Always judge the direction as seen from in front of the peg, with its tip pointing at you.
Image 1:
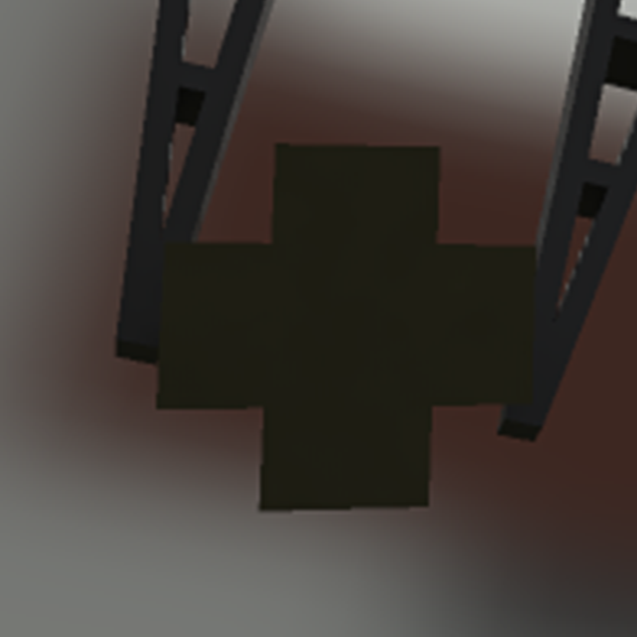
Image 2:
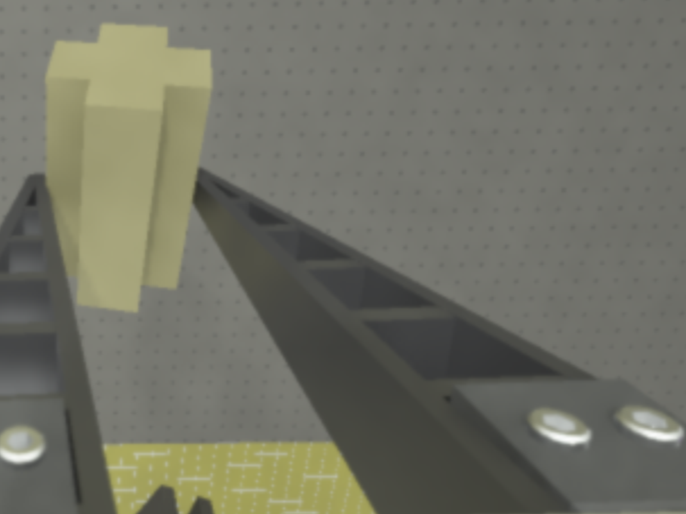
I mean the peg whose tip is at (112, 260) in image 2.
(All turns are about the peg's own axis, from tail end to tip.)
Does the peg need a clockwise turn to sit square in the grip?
yes
